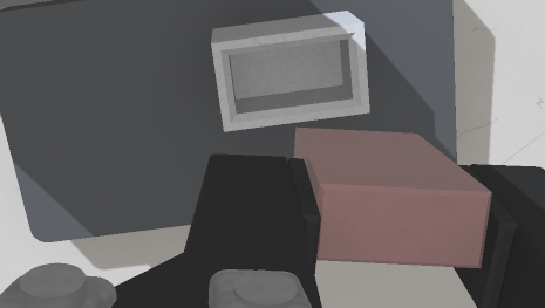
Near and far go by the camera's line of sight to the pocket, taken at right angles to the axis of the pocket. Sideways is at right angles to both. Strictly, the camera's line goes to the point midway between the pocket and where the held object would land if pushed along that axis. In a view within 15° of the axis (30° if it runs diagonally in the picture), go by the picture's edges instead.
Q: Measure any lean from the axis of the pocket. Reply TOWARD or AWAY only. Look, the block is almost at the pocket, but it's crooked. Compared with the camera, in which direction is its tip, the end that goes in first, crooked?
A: AWAY

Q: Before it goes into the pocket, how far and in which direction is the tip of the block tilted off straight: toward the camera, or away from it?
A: 6° away from the camera

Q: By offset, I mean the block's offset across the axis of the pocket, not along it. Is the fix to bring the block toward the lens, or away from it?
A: Toward the lens, 12.0 mm.

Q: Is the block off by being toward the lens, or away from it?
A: Away from the lens, 12.0 mm.

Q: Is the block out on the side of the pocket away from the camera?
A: Yes

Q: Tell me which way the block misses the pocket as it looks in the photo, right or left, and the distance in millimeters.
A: Right, 3.1 millimeters

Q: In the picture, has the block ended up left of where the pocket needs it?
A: No

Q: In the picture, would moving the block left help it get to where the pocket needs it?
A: Yes

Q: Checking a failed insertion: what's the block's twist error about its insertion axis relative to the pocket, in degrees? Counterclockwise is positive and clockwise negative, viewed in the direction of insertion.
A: -10°
